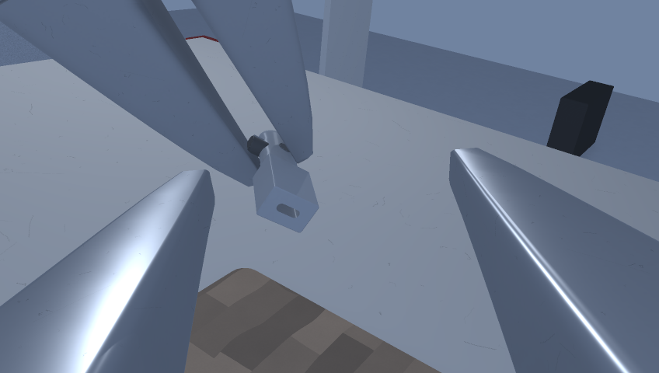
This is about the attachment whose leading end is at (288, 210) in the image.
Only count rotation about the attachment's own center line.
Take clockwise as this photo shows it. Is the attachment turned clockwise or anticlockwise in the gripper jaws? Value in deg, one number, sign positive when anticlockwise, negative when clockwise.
30
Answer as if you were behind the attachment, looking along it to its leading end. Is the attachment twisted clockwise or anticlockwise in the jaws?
Clockwise
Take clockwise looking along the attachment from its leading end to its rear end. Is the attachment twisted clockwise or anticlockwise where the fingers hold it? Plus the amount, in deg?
Anticlockwise, 30 degrees
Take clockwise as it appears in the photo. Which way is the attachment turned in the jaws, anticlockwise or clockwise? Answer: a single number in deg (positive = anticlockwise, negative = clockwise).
30
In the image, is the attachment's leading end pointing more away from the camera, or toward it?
Toward
